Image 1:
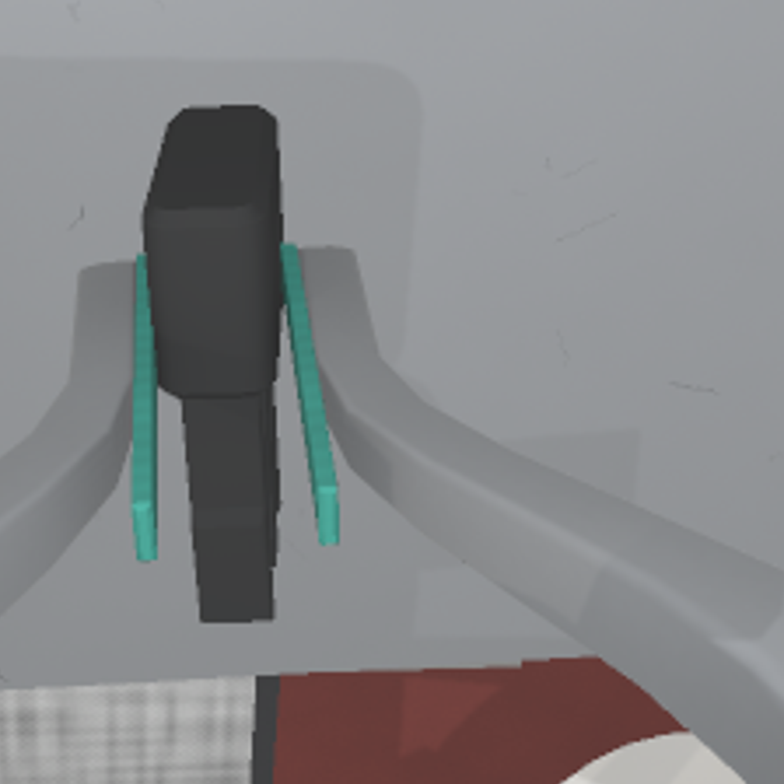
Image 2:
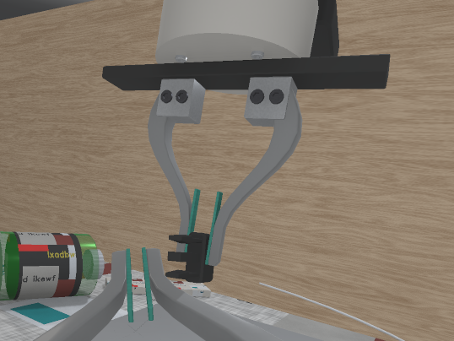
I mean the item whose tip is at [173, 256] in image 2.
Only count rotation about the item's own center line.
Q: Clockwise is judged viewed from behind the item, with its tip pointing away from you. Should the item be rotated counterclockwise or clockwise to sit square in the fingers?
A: Counterclockwise
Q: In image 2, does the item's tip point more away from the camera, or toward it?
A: Toward
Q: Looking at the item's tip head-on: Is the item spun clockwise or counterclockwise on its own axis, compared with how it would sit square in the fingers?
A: Counterclockwise
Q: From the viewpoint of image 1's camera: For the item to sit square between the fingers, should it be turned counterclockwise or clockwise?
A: Counterclockwise
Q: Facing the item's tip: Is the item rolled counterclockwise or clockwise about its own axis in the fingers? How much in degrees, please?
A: Counterclockwise, 6 degrees
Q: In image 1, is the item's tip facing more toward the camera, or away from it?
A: Away
